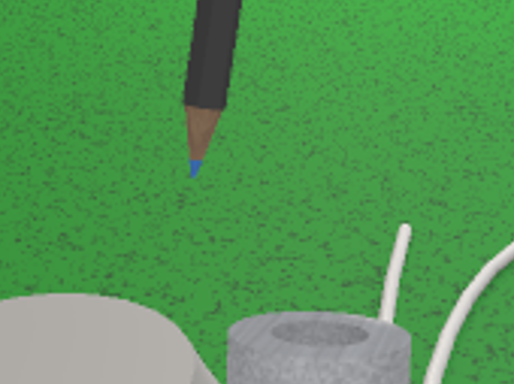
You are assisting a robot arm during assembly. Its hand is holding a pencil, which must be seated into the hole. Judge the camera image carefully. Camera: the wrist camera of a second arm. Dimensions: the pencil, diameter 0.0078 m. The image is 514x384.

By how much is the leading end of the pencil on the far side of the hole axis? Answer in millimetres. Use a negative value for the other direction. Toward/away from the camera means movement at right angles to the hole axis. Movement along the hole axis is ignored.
94.7
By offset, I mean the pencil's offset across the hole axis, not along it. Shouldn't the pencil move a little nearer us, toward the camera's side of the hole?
Yes
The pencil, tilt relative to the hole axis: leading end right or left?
Left
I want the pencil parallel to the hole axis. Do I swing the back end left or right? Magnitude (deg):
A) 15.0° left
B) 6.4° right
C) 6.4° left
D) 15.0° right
C
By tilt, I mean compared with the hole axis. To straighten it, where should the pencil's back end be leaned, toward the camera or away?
It should be leaned away from the camera.
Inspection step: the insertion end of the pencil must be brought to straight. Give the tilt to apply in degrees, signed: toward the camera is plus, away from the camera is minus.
4.2°
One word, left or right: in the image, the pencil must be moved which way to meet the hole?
right
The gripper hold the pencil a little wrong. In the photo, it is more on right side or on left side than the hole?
Left side
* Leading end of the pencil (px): [193, 177]
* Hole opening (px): [320, 332]
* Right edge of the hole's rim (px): [369, 333]
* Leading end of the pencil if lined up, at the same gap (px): [321, 304]
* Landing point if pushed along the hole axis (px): [192, 191]
